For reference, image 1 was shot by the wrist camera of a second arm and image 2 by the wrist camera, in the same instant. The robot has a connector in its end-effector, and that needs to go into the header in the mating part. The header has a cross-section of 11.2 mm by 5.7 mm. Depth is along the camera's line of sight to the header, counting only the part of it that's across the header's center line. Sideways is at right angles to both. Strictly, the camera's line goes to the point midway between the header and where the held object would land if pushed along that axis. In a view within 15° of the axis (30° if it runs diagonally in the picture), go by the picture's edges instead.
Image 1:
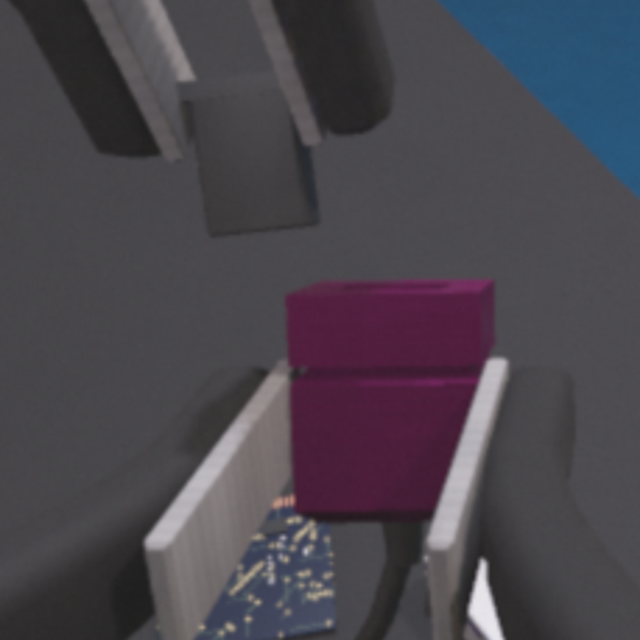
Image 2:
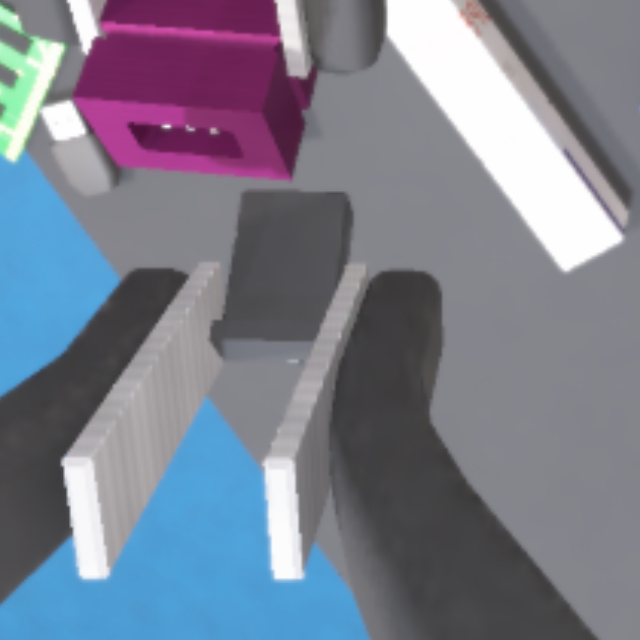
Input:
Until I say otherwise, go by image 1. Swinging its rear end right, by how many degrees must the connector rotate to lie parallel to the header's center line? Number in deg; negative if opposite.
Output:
5
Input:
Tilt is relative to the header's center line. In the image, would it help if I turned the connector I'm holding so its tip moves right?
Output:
No
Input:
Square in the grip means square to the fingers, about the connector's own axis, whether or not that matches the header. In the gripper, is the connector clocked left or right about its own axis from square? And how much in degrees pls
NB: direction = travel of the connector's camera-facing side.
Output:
0°
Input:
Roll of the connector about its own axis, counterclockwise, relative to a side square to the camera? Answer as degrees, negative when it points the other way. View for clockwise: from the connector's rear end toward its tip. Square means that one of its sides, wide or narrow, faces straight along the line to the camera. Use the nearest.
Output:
-18
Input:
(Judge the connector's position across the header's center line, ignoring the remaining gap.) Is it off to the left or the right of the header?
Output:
left
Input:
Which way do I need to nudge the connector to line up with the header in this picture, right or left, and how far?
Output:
Right, 13 mm
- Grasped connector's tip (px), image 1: (265, 230)
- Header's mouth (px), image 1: (395, 286)
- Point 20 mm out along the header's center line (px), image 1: (389, 95)
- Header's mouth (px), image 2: (186, 140)
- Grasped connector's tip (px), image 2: (298, 201)
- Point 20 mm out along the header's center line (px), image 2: (133, 319)
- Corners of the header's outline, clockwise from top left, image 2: (124, 121), (232, 130), (246, 159), (142, 150)
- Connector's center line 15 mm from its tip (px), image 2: (281, 342)
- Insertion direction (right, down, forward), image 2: [0.10, -0.87, 0.48]
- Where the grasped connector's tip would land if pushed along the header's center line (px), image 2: (311, 149)
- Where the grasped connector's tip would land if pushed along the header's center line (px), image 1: (268, 288)
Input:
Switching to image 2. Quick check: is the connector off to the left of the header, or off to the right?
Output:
It's off to the right.
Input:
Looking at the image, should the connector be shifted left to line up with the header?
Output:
Yes
